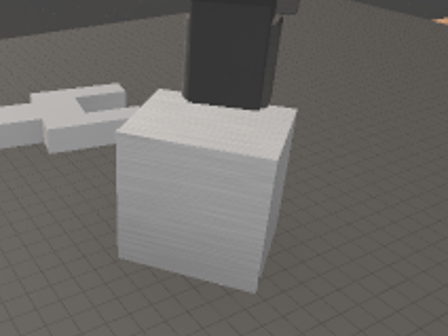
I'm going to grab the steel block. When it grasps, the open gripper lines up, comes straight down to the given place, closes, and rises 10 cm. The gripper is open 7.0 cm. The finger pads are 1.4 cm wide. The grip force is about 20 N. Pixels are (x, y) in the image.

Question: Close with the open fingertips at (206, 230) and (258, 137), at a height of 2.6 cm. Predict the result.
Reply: It's held firmly, and lifts cleanly.
